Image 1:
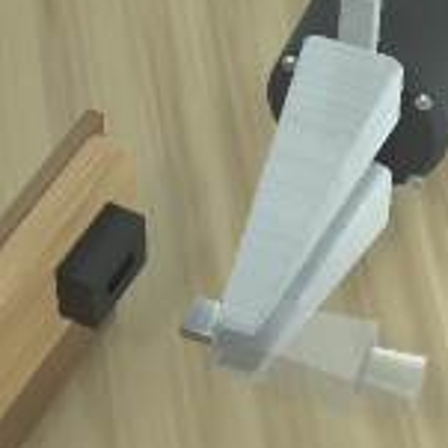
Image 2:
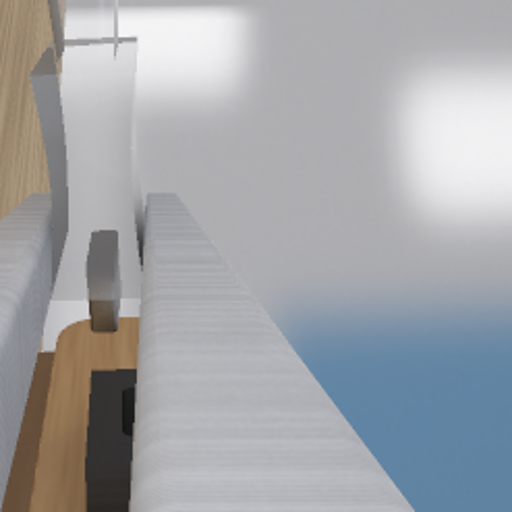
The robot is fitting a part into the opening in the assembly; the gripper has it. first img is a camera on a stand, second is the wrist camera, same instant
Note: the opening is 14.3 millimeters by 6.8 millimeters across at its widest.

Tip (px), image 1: (186, 315)
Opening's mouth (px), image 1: (120, 273)
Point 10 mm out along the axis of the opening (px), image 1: (152, 287)
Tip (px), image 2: (106, 311)
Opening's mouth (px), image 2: (139, 410)
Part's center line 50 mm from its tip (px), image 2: (89, 62)
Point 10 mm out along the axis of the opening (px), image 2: (138, 362)
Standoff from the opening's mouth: 2.1 cm
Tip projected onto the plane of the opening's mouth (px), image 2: (108, 411)
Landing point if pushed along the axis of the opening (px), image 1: (121, 287)

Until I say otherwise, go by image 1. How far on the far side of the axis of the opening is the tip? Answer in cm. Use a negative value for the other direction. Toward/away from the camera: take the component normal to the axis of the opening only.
+0.5

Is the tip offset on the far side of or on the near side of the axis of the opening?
Far side

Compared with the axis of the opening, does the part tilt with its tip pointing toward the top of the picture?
No

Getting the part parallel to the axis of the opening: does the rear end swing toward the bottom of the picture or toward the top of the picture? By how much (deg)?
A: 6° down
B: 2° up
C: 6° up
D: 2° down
A

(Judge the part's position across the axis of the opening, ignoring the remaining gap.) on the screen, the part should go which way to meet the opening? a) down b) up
b

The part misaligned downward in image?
Yes

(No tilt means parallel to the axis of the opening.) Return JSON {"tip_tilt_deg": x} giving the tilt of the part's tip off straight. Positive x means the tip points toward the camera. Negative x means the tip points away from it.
{"tip_tilt_deg": 6}

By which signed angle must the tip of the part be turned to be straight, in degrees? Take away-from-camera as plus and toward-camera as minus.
+6°

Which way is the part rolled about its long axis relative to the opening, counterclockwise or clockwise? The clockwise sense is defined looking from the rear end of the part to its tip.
Clockwise

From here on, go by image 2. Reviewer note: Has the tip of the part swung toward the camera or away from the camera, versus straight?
The tip has swung 8° away from the camera.

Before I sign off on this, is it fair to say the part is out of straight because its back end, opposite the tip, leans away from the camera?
No

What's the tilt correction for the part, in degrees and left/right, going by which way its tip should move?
2° left

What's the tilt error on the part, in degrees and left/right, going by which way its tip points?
2° right
